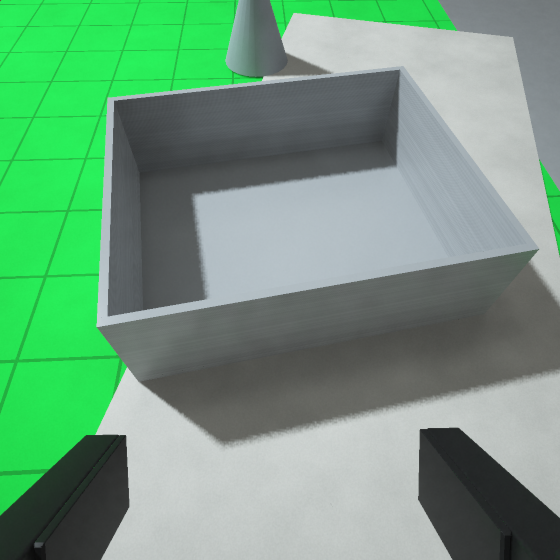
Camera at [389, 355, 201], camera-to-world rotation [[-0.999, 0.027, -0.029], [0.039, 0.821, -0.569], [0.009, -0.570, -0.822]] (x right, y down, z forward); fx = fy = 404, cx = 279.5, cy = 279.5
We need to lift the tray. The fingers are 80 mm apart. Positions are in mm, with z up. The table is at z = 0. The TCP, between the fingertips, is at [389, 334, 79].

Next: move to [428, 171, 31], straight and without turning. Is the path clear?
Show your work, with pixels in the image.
Path of the gripper's tip: [274, 467] to [201, 190]
Height above the table: 79 mm to 31 mm
After 64 mm, a finger hits the tray at [102, 326].
Answer: No

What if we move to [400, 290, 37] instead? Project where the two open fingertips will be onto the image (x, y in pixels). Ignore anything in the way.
[150, 376] and [339, 373]

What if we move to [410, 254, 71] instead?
[116, 259] and [314, 256]

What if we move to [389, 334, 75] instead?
[132, 473] and [414, 467]
